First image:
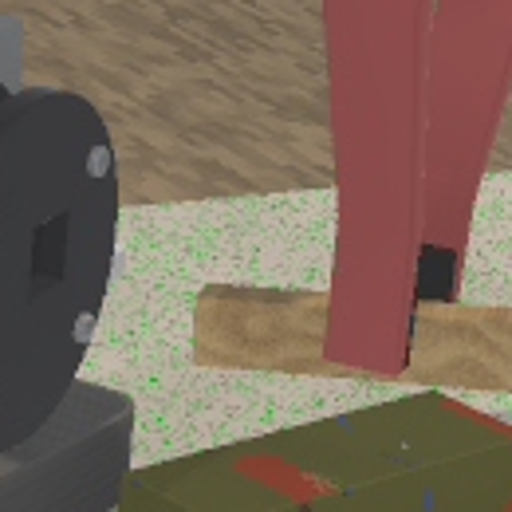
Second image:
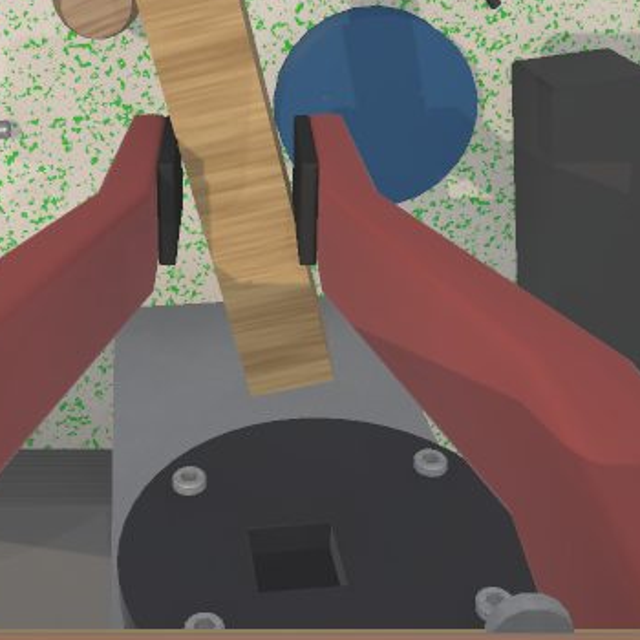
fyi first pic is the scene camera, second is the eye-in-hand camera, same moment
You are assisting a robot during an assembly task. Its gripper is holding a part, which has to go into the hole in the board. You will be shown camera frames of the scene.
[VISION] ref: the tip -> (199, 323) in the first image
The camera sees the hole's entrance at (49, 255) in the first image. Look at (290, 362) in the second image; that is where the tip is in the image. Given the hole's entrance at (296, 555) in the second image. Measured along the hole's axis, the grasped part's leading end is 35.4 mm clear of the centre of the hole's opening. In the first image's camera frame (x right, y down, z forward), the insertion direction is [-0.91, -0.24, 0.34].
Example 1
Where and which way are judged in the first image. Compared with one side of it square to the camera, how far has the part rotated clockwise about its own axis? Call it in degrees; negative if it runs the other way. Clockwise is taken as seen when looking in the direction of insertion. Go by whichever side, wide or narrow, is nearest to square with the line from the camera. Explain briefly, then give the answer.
Across its tip, its midline runs from (198, 357) to (201, 289)
Square to the camera, that would run from (196, 357) to (202, 288)
So it's rolled about 13° anticlockwise
Answer: -13
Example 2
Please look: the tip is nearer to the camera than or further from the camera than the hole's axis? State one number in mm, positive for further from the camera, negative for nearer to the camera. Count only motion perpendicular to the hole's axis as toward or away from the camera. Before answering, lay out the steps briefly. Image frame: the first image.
The first image: tip at (199, 323), hole at (49, 255)
The second image: tip at (290, 362), hole at (296, 555)
Let g be the gap along the axis, d the offset away from the first image's camera, and s the offset downward in the first image
s ≈ 6.1 mm
In the first image it looks 33.3 mm out along the axis: 0.91 g + 0.42 d = 33.3
In the second image it looks -1.6 mm across the axis (right is positive): -0.98 d + 0.2 s = -1.6
Solving: g = 35.3 mm, d = 2.9 mm
Answer: 2.9
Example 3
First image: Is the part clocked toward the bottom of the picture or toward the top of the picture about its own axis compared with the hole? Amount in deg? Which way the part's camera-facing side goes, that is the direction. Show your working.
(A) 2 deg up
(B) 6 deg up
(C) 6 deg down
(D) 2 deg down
Across its tip, its midline runs from (198, 357) to (201, 289)
Matched to the hole, that would run from (199, 355) to (200, 290)
So it's rolled about 6° toward the top of the picture
Answer: B
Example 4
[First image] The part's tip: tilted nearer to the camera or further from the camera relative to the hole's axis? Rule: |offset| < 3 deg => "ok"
Nearer
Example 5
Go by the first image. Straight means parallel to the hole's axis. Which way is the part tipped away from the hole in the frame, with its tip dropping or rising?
dropping
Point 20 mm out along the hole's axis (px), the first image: (135, 276)
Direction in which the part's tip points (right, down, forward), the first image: [-0.98, -0.09, 0.15]
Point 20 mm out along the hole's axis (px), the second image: (297, 460)
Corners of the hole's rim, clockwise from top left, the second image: (247, 528), (330, 521), (348, 583), (258, 591)
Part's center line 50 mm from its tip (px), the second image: (221, 107)
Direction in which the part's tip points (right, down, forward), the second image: [0.23, 0.89, 0.39]
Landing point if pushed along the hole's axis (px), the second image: (288, 529)
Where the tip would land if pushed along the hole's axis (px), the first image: (48, 284)
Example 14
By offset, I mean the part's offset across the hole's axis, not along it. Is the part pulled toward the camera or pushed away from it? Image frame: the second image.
pushed
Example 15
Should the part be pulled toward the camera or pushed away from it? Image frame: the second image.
pulled
